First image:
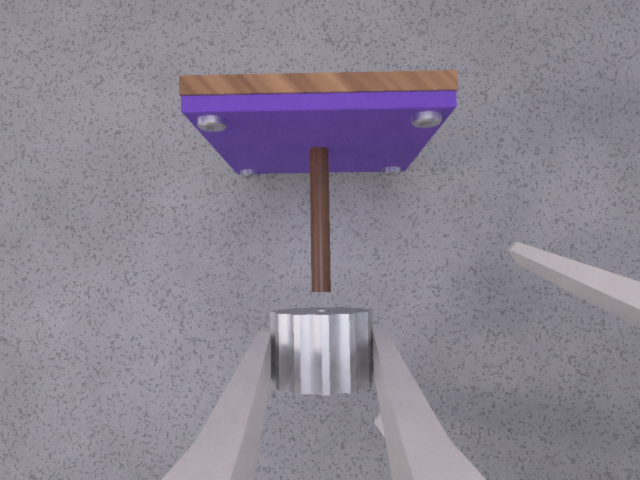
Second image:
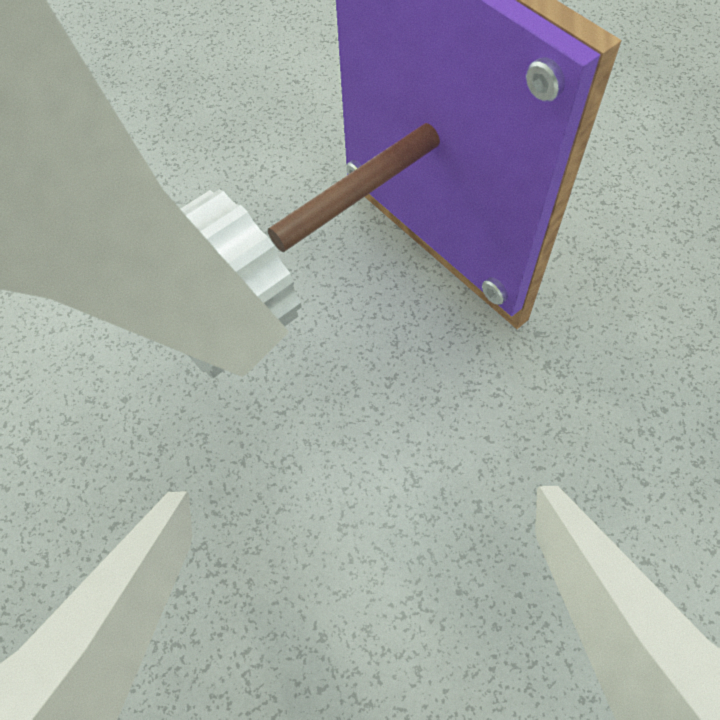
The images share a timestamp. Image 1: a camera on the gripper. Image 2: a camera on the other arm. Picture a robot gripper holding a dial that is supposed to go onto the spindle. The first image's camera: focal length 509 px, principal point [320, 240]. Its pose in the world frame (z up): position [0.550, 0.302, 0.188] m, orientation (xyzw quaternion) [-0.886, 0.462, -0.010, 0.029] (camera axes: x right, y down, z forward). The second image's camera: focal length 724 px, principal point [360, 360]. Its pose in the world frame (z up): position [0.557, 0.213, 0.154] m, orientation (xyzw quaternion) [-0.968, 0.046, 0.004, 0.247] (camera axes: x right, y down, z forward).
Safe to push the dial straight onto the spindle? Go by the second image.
Yes. It's lined up and straight, so slide it straight on.
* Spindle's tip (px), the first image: [321, 291]
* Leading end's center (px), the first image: [321, 310]
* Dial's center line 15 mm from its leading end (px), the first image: [322, 365]
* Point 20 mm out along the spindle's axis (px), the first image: [322, 364]
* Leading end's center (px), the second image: [254, 255]
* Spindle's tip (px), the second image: [276, 240]
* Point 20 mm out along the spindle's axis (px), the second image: [189, 299]
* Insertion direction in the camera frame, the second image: [0.76, -0.59, 0.29]
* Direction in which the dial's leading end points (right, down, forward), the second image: [0.76, -0.59, 0.29]
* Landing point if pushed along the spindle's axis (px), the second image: [276, 240]
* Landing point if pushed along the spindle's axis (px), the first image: [321, 291]

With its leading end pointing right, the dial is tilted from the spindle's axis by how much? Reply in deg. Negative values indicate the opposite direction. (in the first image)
0
